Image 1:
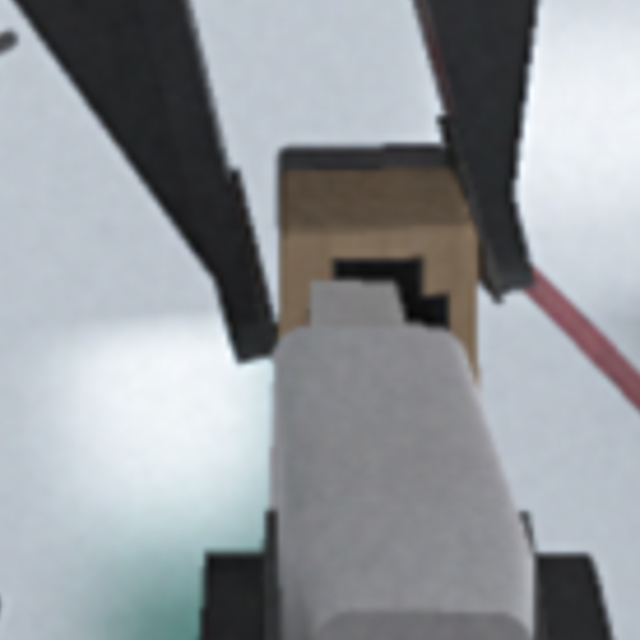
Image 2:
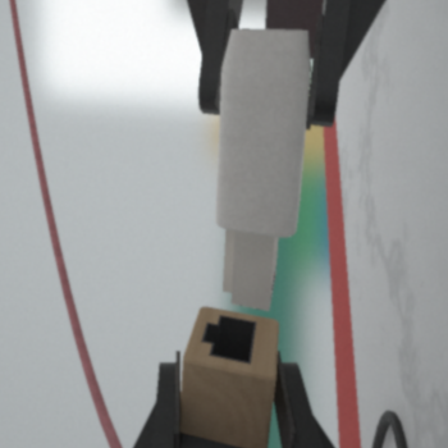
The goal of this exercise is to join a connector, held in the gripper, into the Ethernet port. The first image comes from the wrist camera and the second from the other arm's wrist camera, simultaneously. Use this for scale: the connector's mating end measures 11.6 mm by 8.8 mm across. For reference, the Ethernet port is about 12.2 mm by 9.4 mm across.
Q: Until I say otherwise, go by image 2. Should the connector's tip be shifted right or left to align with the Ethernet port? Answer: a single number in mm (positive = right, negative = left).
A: -3.0
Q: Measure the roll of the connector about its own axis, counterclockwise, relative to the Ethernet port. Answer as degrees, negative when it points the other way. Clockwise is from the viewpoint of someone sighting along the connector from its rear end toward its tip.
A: -2.7
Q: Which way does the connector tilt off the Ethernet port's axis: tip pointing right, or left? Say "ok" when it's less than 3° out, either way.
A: ok
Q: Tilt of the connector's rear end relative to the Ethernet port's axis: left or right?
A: left
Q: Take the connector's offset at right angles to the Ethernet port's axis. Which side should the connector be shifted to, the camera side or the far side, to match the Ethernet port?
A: The far side, 4.3 mm.
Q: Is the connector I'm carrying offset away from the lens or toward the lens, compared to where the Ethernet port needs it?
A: It's offset toward the lens.
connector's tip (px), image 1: (349, 352)
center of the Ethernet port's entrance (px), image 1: (379, 330)
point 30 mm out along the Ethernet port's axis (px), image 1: (407, 510)
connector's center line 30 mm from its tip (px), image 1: (386, 562)
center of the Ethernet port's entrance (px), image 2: (234, 337)
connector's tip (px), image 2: (254, 290)
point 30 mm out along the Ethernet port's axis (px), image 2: (246, 197)
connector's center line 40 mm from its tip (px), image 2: (268, 74)
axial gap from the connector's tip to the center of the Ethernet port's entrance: 13.7 mm
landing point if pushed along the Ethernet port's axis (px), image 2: (248, 355)
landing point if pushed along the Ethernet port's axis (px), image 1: (341, 284)
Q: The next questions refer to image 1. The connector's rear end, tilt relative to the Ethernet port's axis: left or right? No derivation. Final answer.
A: right
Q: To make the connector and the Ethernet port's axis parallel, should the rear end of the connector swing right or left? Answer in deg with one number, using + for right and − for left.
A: -1.5
